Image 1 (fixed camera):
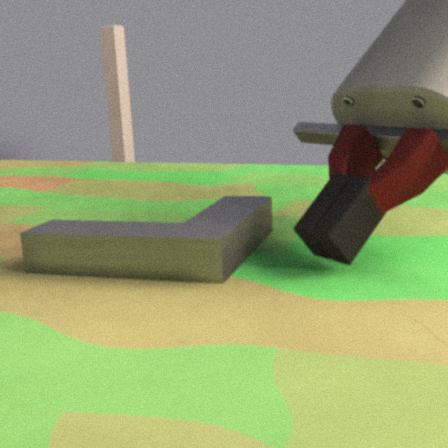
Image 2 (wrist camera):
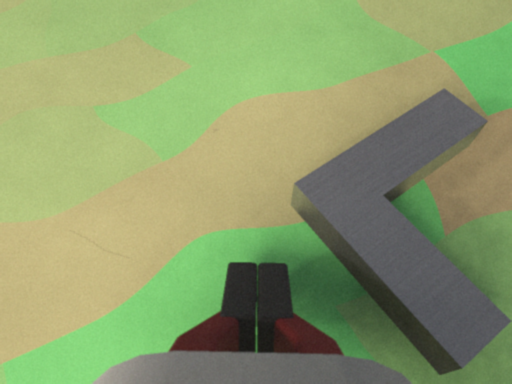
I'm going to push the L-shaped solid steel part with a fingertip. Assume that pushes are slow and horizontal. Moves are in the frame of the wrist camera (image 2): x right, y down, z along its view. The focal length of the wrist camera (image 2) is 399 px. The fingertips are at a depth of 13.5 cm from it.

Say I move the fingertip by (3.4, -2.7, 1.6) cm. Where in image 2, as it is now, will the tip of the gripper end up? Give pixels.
(347, 202)

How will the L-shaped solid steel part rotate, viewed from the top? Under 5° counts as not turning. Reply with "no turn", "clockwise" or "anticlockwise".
clockwise
